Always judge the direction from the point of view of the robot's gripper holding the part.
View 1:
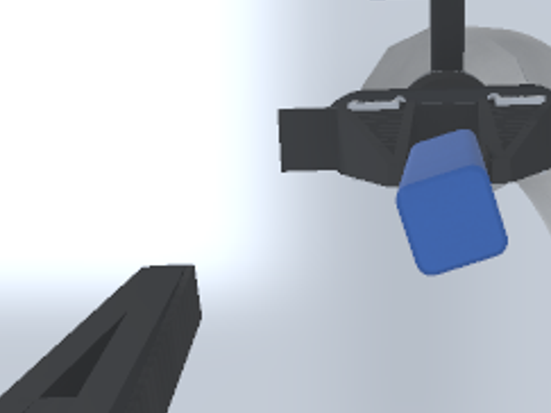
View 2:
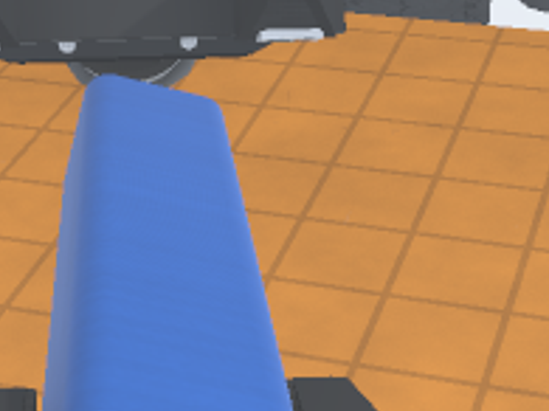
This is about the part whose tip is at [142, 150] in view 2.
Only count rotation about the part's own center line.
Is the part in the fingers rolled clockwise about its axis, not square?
Yes
